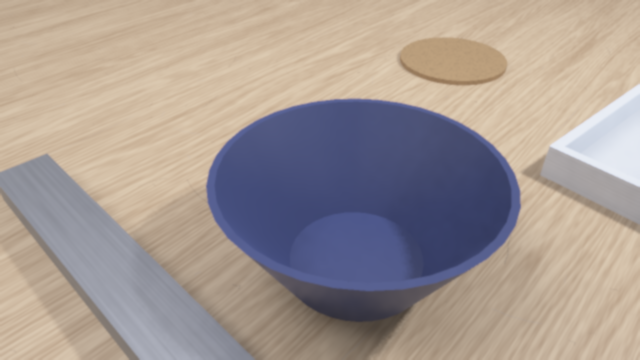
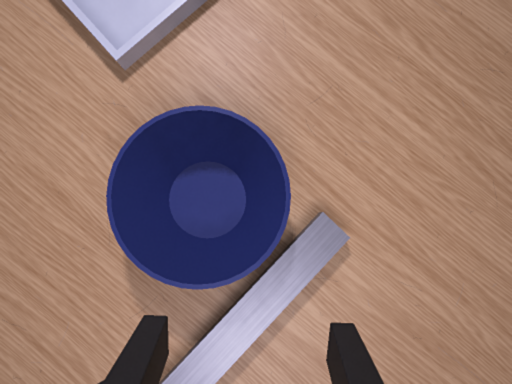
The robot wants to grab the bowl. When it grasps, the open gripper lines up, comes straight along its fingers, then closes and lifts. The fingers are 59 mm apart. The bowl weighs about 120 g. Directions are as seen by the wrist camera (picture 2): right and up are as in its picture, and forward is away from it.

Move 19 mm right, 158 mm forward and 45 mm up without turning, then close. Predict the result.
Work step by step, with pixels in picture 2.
Open fingertips: (238, 201) and (312, 205)
Their height above the table: 28 mm
Way in: clear.
The fingers overlap it by 33 mm from their tips.
Width at the pads: 21 mm
Once gripped, the pads press on it about 20° from head-on.
Weight: about 120 g
Center of mass: (204, 198)
That's more twist than the pads can resist.
Answer: It swings in the fingers, since they grip too far from its center of mass.
